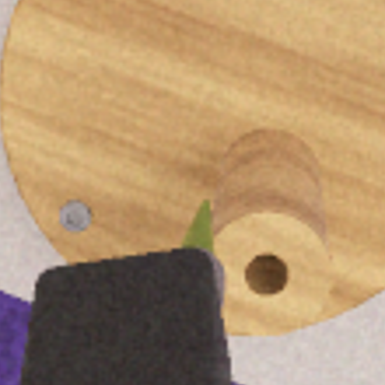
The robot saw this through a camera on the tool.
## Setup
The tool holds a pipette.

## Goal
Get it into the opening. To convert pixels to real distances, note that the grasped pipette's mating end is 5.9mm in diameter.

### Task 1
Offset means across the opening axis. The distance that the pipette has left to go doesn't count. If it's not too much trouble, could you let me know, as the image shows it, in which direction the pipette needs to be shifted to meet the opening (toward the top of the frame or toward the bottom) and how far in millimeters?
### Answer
Toward the bottom of the frame, 13 mm
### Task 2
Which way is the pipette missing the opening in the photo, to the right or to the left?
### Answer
It's missing it to the left.
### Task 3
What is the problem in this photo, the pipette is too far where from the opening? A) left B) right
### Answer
A
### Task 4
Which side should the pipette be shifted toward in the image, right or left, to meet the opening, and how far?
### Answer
Right, 9 mm
